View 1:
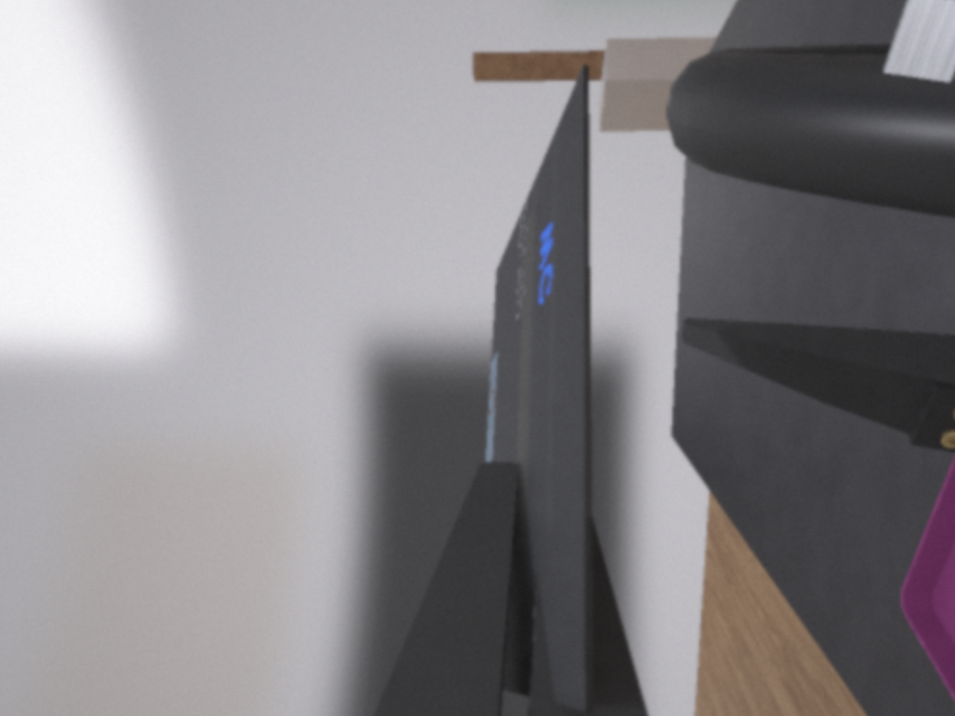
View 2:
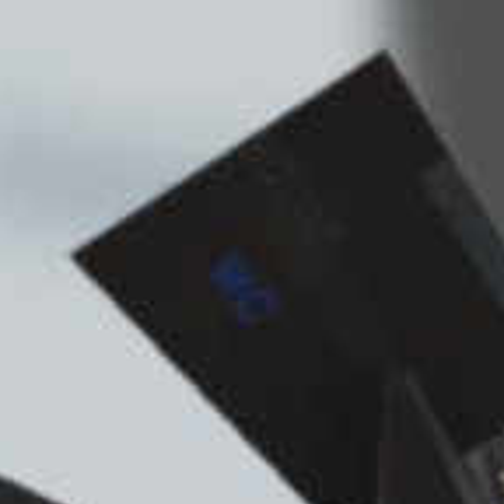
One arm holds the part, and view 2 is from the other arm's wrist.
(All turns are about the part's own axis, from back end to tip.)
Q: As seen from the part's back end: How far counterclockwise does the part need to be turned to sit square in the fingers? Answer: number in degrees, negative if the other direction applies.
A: 15
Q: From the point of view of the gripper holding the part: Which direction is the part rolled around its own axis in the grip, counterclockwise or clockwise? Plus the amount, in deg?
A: 15° clockwise
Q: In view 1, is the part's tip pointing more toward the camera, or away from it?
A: away
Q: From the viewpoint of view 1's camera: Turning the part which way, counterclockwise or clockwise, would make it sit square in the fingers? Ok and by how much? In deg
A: 15° counterclockwise
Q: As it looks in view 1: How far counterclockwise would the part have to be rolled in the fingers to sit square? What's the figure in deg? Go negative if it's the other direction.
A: 15
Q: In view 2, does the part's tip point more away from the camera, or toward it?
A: toward
